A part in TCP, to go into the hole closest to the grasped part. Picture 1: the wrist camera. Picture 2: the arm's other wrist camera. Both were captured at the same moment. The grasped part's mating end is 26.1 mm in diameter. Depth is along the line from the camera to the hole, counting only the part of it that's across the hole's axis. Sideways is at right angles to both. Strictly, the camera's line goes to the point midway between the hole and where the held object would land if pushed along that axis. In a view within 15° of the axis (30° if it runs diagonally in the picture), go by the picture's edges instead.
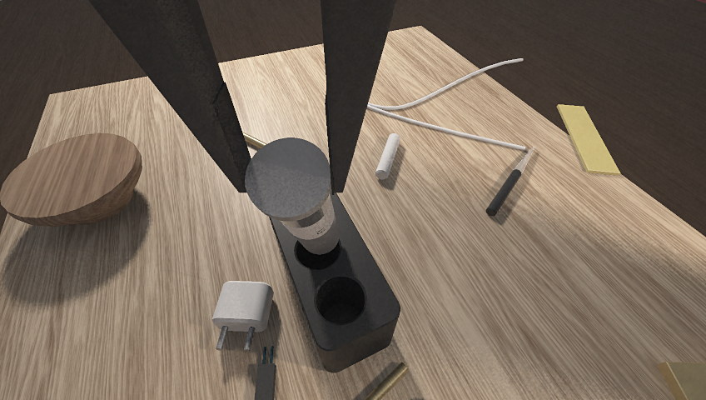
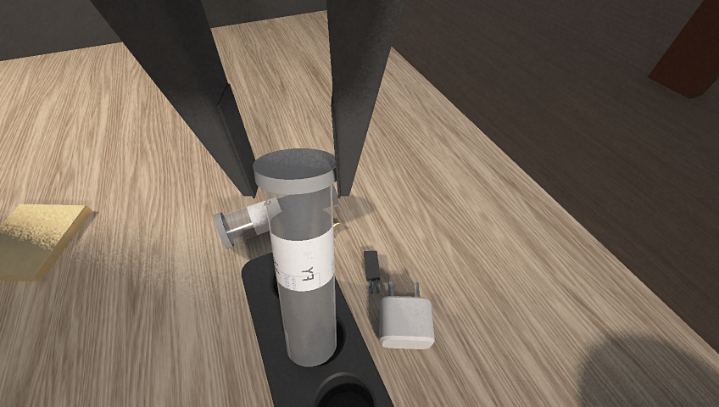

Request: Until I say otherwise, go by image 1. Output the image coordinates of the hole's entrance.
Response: (318, 248)

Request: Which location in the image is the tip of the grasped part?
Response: (320, 235)

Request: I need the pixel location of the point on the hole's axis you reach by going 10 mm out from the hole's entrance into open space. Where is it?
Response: (316, 240)

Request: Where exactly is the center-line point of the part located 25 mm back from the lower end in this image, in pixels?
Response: (315, 226)

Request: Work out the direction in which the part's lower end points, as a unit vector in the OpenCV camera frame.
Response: [0.02, 0.32, 0.95]

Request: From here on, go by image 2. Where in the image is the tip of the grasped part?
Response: (312, 345)

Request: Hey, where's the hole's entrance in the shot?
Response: (317, 335)

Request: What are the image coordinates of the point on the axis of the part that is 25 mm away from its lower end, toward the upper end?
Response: (309, 311)

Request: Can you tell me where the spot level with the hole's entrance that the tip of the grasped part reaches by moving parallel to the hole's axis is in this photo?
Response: (313, 348)

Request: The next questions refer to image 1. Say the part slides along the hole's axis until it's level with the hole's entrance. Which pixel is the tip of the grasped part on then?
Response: (320, 239)

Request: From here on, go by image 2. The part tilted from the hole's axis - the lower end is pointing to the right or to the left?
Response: left

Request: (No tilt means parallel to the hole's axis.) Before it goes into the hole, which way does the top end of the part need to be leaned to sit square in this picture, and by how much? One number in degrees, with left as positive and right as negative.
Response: 9°

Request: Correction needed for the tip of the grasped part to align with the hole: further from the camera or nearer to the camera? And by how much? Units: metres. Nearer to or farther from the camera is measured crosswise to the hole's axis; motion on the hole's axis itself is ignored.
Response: 0.0056 m further

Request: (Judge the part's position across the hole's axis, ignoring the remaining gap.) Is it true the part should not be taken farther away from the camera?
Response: No

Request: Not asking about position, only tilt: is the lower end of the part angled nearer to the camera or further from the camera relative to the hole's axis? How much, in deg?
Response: 19° nearer

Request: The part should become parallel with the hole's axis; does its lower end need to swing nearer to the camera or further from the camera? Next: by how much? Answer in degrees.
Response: 19° further

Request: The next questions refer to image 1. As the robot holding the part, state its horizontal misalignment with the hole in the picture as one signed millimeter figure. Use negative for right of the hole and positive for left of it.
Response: -2.8 mm

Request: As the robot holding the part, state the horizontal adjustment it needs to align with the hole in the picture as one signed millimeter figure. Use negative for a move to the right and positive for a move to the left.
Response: +2.8 mm

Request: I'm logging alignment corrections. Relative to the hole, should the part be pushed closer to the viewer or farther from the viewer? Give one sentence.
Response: It should be pushed closer to the viewer.

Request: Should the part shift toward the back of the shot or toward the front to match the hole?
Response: Toward the front
